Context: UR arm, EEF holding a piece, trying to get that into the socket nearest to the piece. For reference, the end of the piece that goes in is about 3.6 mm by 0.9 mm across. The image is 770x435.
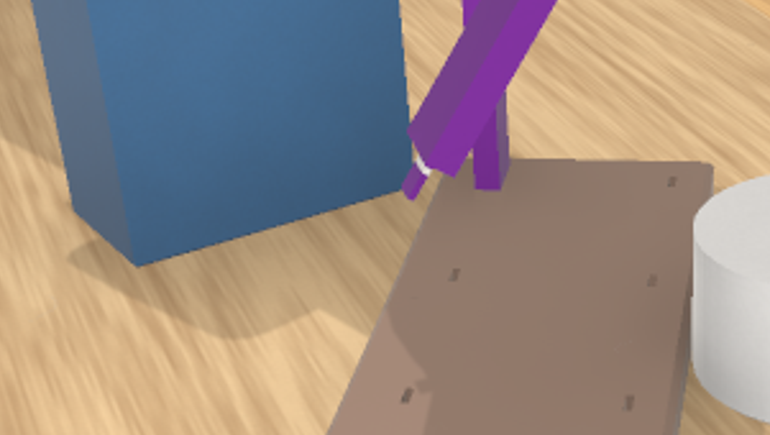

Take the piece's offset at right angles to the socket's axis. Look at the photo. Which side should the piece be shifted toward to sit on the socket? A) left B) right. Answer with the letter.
A
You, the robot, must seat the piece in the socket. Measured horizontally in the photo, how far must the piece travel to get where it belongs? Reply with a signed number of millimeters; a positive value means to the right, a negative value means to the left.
-2 mm
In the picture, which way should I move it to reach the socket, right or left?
left
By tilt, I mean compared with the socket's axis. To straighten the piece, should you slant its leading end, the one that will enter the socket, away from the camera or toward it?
away
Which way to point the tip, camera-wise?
Away from the camera.
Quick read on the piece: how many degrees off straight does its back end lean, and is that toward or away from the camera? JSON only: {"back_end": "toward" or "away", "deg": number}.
{"back_end": "away", "deg": 5}
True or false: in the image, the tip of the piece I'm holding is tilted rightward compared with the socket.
False
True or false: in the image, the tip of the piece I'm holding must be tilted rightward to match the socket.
True
